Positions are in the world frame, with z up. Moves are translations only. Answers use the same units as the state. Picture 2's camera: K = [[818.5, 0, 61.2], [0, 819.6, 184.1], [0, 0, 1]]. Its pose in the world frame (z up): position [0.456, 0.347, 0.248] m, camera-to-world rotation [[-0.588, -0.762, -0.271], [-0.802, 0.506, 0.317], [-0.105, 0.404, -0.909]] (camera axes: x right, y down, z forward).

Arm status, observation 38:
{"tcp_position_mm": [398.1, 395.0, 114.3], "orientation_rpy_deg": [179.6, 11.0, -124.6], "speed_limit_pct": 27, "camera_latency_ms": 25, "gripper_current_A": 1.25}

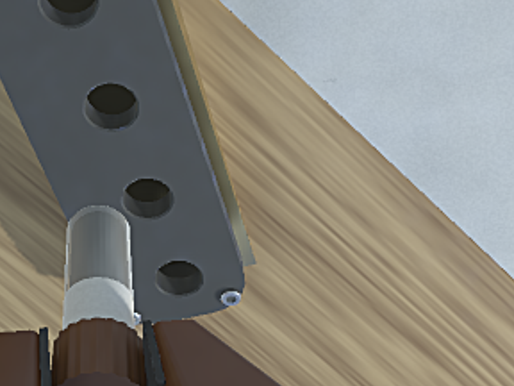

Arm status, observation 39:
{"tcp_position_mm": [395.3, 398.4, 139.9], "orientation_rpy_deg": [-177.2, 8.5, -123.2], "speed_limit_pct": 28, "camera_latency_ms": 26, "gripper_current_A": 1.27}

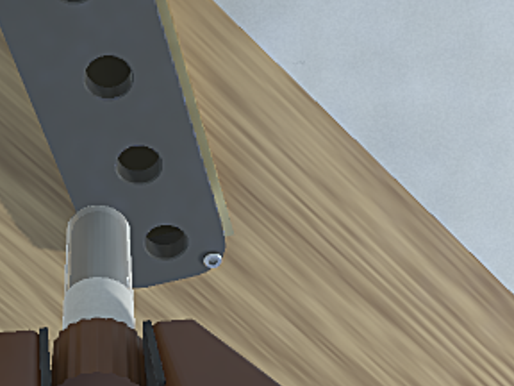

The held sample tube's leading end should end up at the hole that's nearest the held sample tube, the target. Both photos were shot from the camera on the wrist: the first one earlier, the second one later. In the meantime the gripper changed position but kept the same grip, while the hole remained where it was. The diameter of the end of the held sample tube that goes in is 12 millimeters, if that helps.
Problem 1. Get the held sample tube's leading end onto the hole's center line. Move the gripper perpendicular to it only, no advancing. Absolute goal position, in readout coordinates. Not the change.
[391.0, 399.3, 139.2]
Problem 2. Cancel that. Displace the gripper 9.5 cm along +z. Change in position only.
[0.0, 0.0, 95.0]
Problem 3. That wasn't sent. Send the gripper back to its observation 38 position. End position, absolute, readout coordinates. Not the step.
[398.1, 395.0, 114.3]
